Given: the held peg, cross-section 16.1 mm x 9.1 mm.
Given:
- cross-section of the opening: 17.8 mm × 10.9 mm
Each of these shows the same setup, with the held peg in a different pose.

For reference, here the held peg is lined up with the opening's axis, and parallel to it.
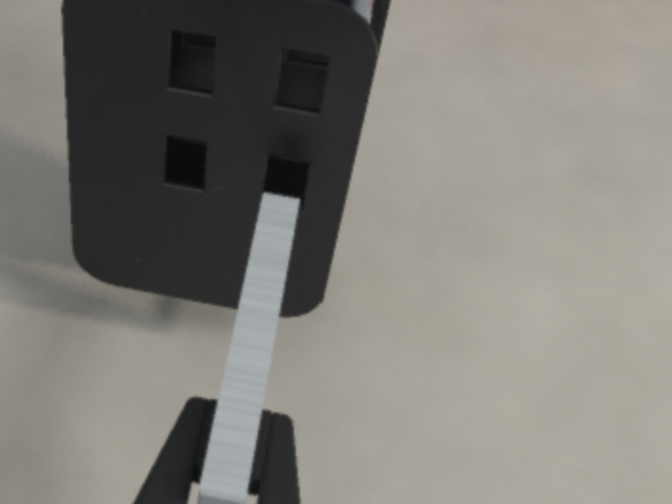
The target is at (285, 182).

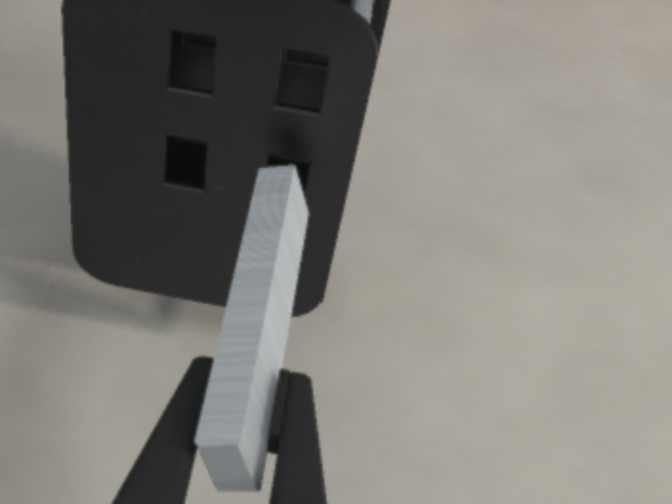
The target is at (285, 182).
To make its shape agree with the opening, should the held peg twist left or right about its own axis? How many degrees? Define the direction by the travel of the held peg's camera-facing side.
20° right
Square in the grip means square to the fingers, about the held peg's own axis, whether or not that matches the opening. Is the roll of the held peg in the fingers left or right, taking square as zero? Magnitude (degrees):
18° left
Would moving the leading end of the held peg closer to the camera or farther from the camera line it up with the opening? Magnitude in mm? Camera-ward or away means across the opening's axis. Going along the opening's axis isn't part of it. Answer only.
5.1 mm farther

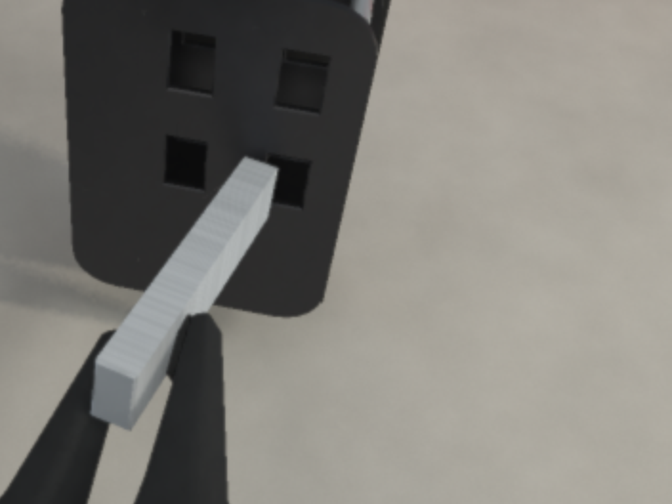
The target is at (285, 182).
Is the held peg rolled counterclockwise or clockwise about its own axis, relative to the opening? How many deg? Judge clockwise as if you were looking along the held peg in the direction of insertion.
1° clockwise
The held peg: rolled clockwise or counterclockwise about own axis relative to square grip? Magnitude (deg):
33° clockwise
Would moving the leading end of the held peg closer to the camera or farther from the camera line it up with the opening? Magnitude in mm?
0.9 mm closer

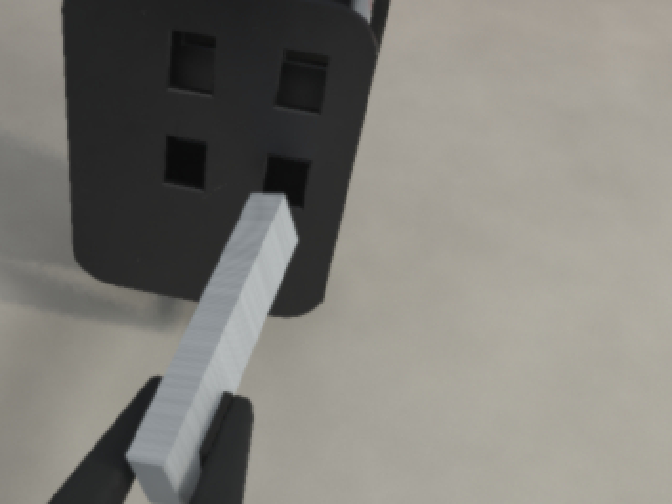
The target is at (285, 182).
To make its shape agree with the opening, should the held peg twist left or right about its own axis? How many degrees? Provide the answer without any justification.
20° right
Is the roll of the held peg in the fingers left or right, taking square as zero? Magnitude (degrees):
11° left
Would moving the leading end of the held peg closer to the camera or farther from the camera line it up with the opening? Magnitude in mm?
5.8 mm closer

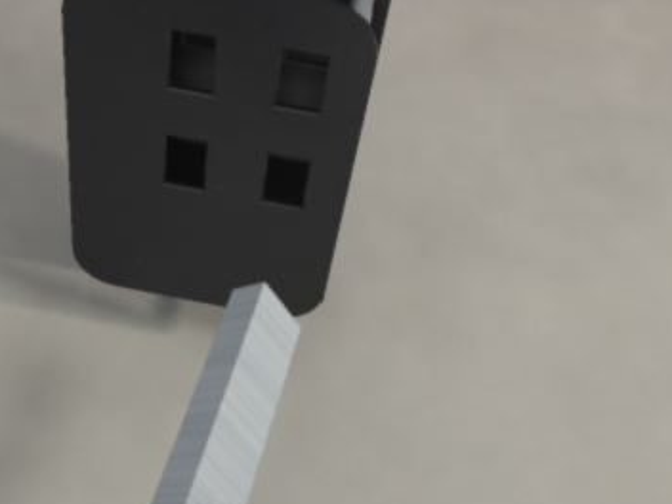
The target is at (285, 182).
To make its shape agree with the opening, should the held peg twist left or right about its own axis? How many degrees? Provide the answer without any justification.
39° right
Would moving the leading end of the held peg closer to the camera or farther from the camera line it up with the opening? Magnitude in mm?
1.2 mm closer

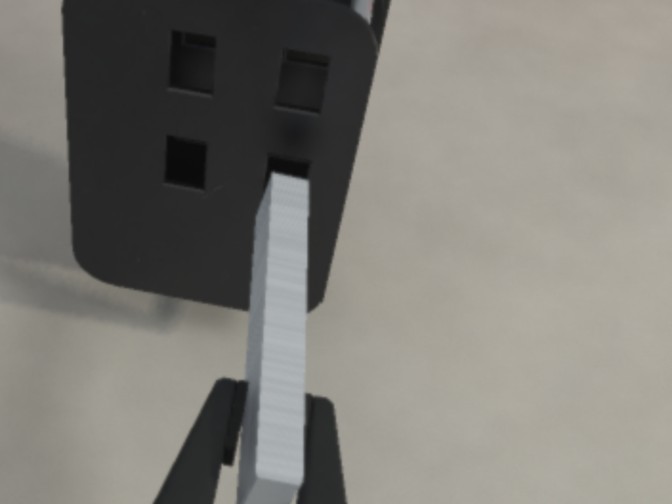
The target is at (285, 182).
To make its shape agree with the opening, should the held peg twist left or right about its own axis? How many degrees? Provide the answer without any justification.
9° left
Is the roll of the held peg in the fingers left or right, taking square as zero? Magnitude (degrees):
9° right
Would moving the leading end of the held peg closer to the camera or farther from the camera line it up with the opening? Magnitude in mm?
6.0 mm farther

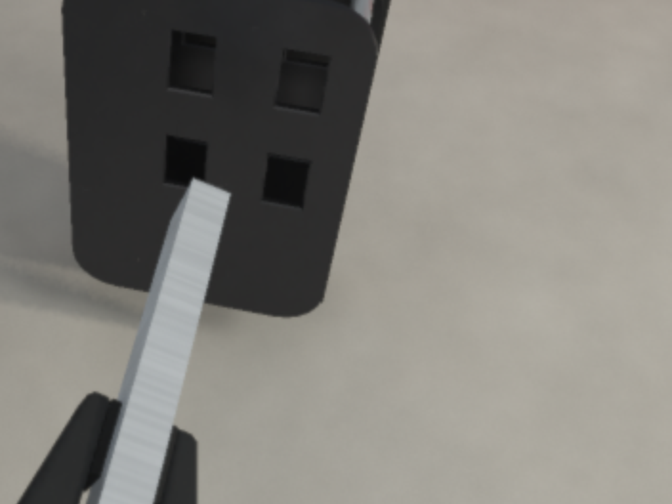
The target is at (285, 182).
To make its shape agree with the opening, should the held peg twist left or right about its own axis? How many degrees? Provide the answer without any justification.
17° left
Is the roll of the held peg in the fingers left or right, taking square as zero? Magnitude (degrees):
6° left
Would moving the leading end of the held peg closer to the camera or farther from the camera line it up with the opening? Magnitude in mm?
14.8 mm farther

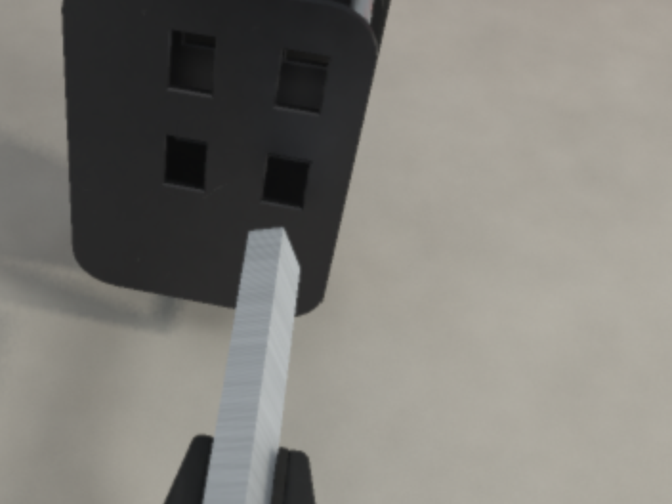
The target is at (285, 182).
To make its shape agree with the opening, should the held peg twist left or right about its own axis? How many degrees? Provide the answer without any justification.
22° right
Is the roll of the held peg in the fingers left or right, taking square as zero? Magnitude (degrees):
22° left
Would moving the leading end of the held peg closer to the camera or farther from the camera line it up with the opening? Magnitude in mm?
10.5 mm closer
